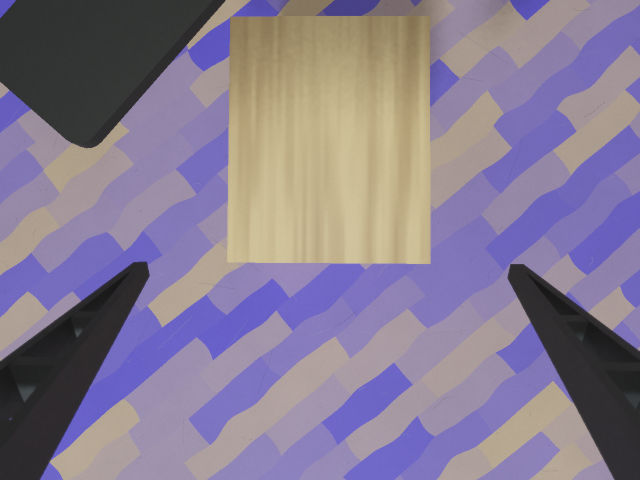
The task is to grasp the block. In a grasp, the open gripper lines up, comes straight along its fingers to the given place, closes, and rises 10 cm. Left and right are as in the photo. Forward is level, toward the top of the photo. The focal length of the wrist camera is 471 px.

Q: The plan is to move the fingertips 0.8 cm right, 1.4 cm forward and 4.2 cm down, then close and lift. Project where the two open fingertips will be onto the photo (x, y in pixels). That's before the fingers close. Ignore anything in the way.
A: [212, 227] and [484, 228]

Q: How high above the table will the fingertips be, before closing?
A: 5.9 cm

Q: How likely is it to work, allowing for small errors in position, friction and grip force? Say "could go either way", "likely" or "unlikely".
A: likely

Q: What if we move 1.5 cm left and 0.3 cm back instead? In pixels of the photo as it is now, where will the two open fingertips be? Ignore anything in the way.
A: [95, 280] and [454, 282]

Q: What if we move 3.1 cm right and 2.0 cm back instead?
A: [259, 342] and [623, 345]
